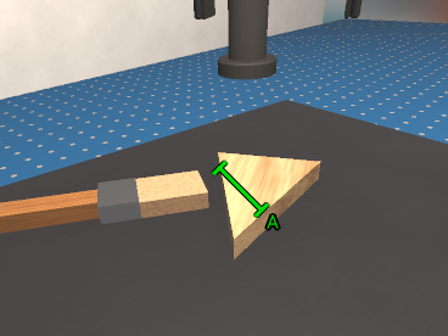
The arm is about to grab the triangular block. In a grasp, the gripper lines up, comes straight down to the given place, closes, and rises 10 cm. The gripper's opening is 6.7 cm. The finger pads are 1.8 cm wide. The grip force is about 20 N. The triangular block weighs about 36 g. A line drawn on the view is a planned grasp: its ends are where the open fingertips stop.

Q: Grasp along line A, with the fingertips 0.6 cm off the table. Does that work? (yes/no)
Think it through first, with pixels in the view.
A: Open fingertips: [219, 167] and [261, 210]
Way in: a finger hits the triangular block at [275, 197].
Answer: no
